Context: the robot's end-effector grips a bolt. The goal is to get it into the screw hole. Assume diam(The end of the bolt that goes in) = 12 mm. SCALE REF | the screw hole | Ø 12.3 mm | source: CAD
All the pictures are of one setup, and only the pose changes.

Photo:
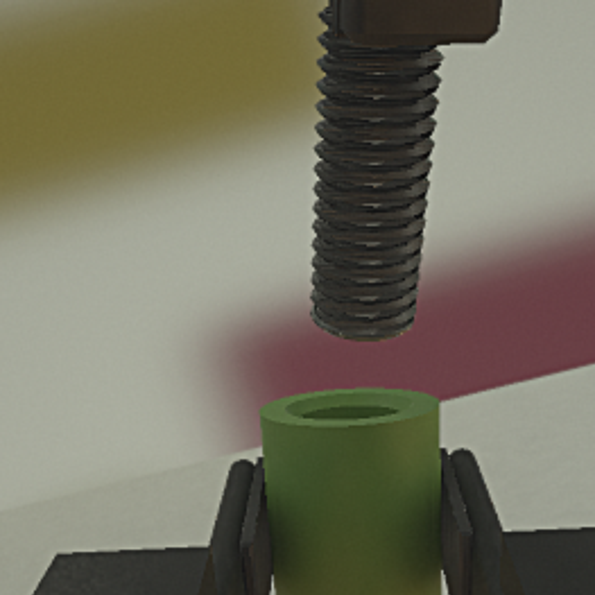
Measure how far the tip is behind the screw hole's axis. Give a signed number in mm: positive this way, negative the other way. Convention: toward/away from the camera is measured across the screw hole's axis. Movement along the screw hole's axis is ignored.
+0.2

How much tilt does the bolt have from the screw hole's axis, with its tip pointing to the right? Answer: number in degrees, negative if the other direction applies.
-6
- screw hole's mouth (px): [349, 405]

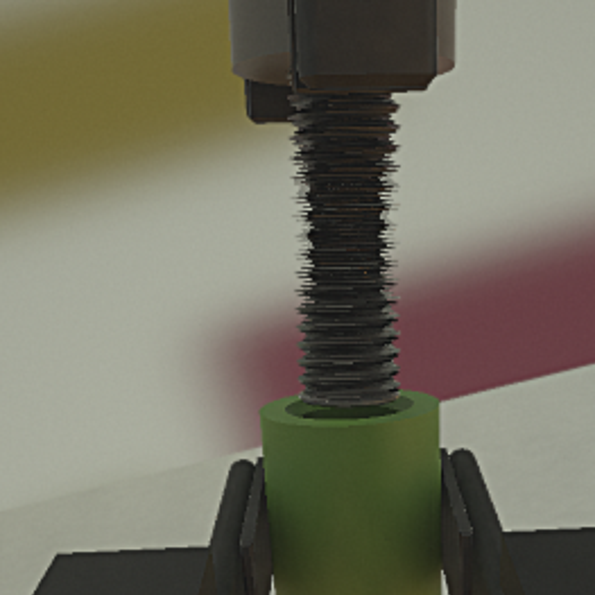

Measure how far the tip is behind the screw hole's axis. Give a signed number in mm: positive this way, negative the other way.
0.0

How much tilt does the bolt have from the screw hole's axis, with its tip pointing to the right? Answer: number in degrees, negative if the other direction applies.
-2
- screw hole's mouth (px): [349, 405]

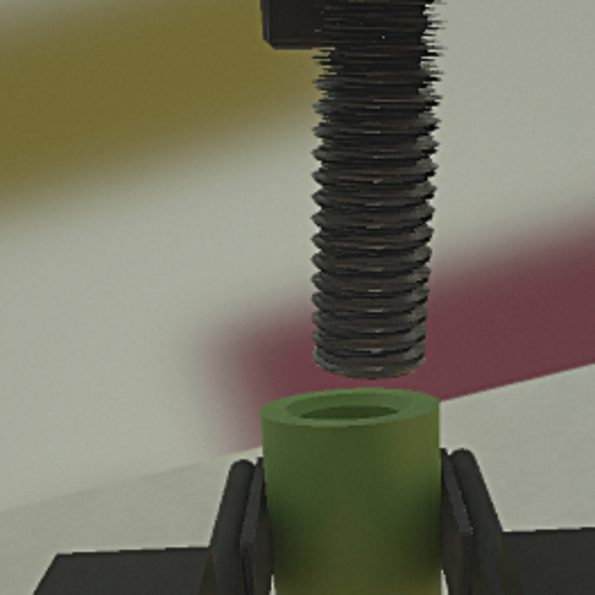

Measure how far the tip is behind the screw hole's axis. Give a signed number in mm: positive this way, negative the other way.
-8.8

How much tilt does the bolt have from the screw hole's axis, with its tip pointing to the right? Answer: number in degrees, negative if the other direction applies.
-4
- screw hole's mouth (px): [349, 405]

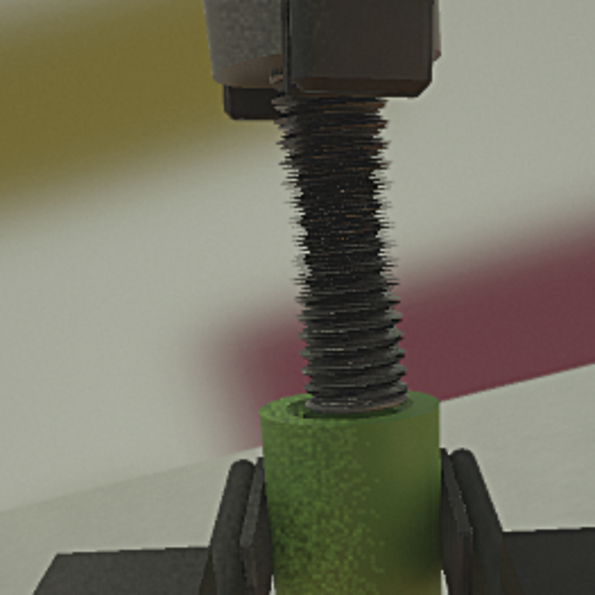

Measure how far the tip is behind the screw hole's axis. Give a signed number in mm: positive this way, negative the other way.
-2.5

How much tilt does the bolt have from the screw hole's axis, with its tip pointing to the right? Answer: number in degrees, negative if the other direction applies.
+3
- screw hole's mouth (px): [349, 405]

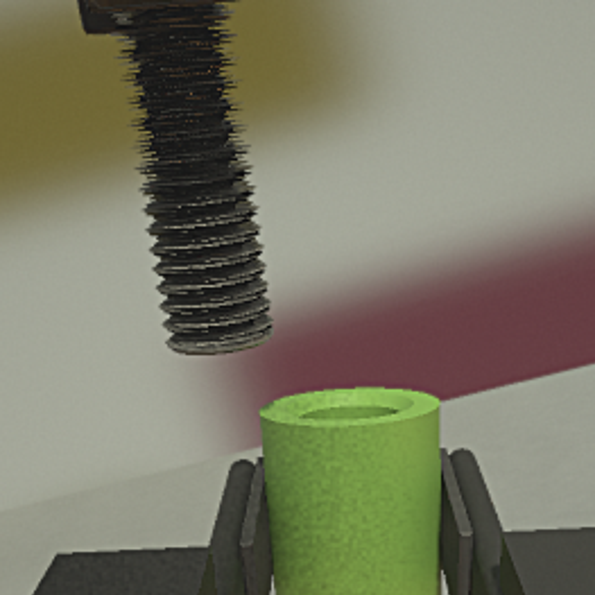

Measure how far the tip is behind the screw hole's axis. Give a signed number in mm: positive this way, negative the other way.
-2.8

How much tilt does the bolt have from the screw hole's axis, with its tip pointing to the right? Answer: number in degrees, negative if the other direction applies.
+3
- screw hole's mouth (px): [349, 405]

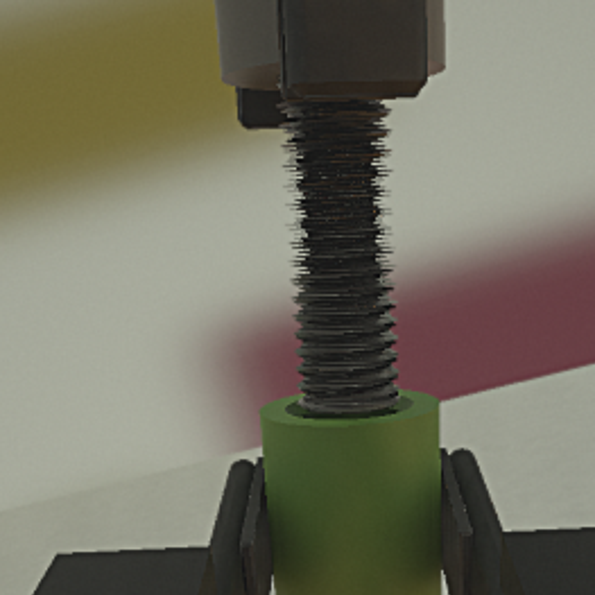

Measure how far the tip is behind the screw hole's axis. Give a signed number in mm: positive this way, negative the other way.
0.0

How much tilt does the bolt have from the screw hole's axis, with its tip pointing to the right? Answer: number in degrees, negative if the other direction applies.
0
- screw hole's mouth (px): [349, 405]

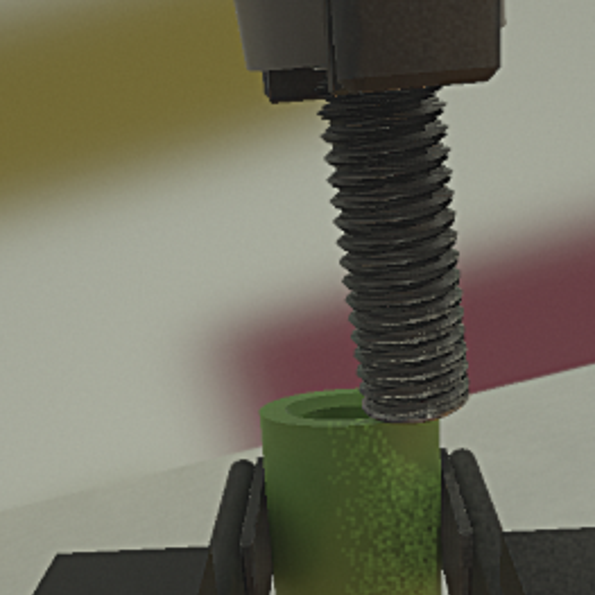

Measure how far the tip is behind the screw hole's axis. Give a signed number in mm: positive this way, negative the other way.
-6.5

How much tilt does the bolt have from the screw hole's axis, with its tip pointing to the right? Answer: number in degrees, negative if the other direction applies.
+5
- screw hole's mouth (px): [349, 405]

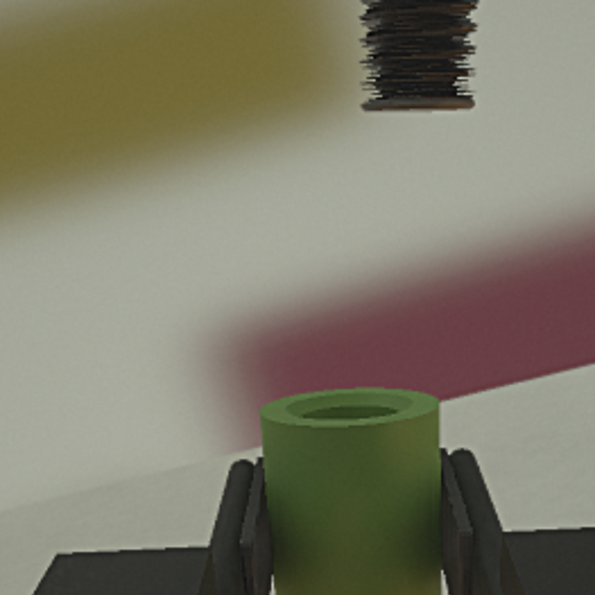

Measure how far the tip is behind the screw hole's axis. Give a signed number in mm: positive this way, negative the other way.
-1.4

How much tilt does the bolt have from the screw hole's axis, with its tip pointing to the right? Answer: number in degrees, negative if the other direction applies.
-2
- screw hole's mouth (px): [349, 405]
